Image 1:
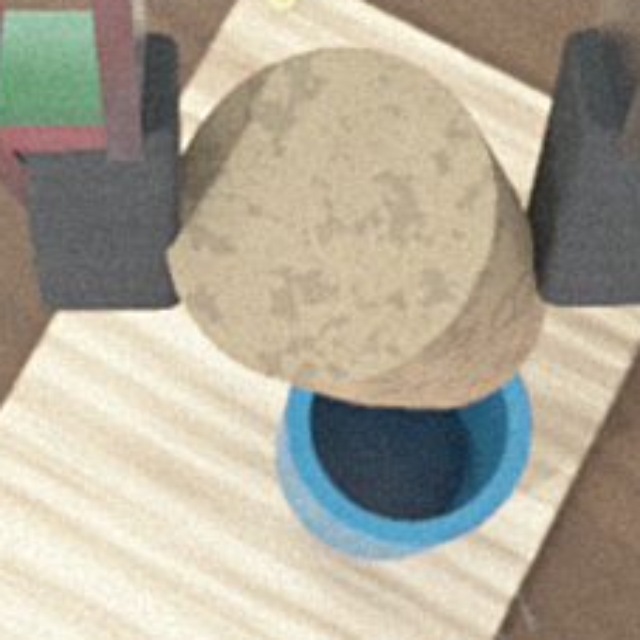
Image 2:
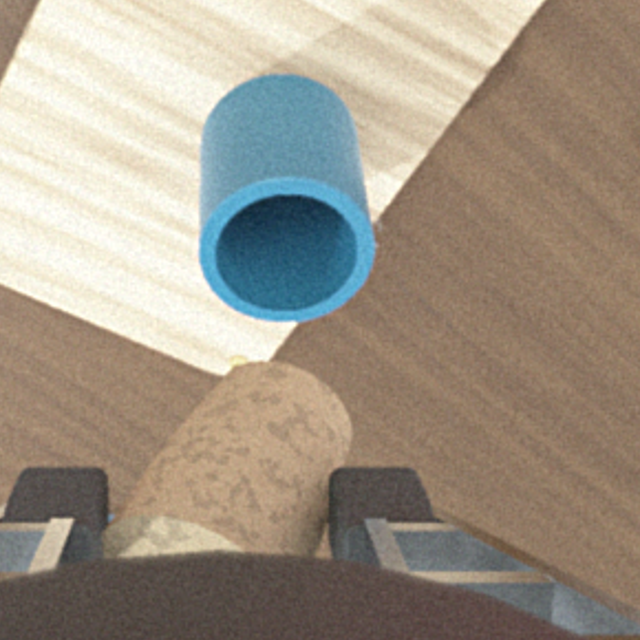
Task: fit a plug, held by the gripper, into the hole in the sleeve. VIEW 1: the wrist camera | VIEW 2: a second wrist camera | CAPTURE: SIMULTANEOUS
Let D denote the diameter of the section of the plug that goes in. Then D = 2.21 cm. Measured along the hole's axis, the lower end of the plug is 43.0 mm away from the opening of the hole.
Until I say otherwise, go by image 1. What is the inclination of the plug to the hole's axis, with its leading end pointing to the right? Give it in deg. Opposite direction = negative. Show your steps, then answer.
Leading end at (437, 299)
30 mm back along its center line: (327, 216)
If it were straight, that would be at (498, 204)
The difference has a component of 167.3 px to the left
At about 14.84 px/mm, that's 167.3 / 14.84 = 11.3 mm
Its rear end leans asin(11.3 / 30) = 22° that way, so its leading end points to the right
Final answer: 22
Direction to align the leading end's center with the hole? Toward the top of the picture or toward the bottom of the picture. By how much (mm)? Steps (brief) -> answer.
Leading end at (437, 299), hole at (408, 421)
Gap along the axis ≈ 43.0 mm
Pushed straight in, it lands at (385, 380)
Its miss has a component of 41.6 px toward the top of the picture
Scale that way ≈ 8.82 px/mm
Offset = 41.6 / 8.82 = 4.7 mm
Final answer: 4.7 mm down
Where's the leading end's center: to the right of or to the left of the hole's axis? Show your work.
Leading end at (437, 299), hole at (408, 421)
Gap along the axis ≈ 43.0 mm
Pushed straight in, it lands at (385, 380)
Its miss has a component of 22.2 px to the left
Scale that way ≈ 8.9 px/mm
Offset = 22.2 / 8.9 = 2.5 mm
Final answer: Left
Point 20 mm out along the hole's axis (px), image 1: (432, 394)
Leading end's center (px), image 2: (282, 418)
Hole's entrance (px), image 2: (286, 254)
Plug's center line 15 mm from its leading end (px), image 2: (239, 496)
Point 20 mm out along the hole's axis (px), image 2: (291, 334)
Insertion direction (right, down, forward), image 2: [0.00, -0.68, 0.73]
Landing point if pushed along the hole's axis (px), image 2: (271, 229)
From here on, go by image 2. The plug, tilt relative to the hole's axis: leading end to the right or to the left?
Right
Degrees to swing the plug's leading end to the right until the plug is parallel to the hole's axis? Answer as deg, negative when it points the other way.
-22
